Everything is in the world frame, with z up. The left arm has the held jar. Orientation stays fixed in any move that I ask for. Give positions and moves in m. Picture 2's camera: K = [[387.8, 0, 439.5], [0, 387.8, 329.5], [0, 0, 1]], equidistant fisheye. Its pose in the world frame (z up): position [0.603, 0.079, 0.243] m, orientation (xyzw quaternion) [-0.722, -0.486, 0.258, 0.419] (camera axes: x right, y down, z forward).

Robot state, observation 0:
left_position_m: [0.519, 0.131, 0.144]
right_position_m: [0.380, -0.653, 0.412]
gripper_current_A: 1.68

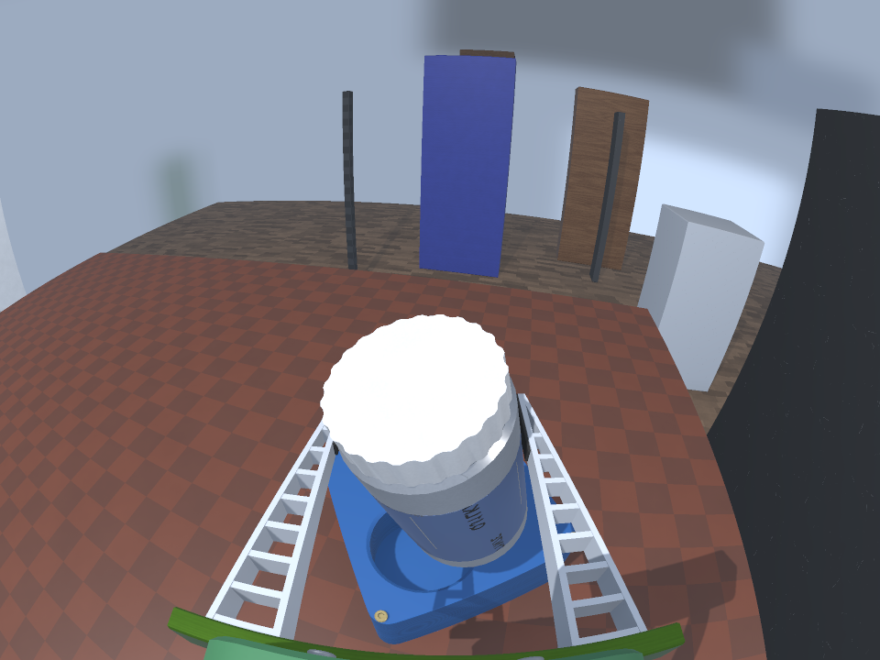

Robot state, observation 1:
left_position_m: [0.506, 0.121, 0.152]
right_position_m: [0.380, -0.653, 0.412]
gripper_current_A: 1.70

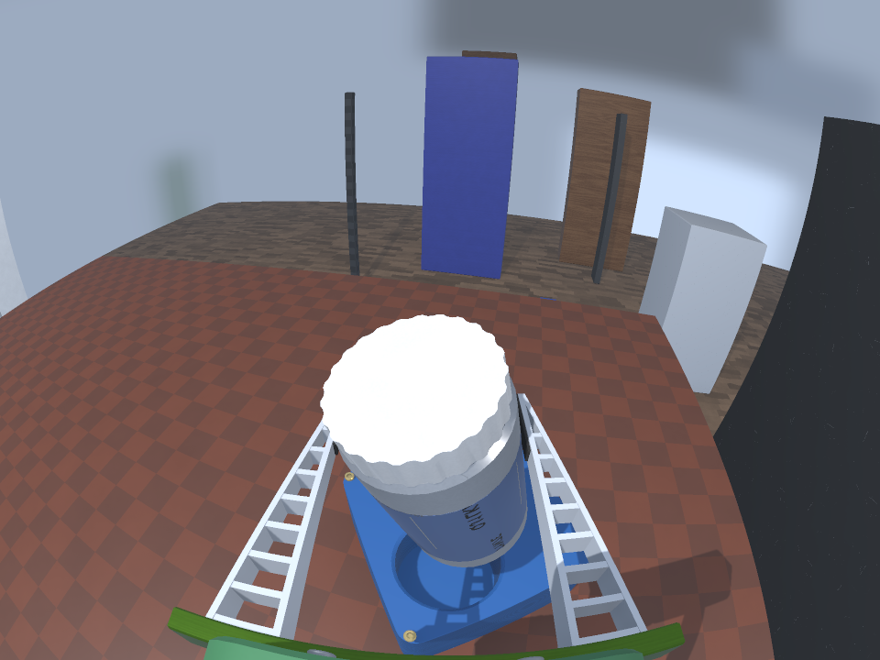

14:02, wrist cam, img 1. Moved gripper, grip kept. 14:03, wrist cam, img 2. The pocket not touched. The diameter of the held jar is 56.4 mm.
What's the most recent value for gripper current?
1.70 A
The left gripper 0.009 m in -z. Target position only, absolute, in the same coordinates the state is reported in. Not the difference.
[0.506, 0.121, 0.143]
